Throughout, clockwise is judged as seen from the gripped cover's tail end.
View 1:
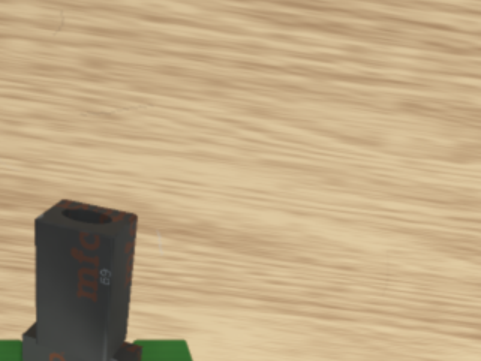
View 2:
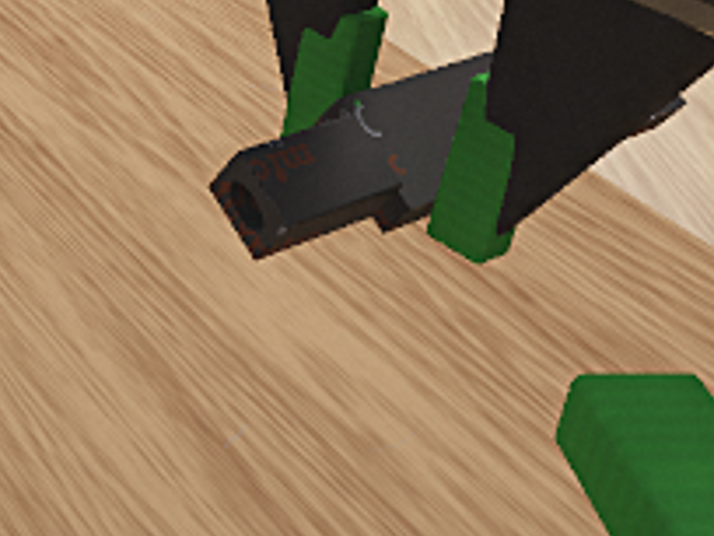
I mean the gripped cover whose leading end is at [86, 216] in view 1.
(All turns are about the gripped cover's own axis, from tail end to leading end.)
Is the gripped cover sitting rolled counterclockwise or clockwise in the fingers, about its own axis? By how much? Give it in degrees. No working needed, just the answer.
29 degrees counterclockwise
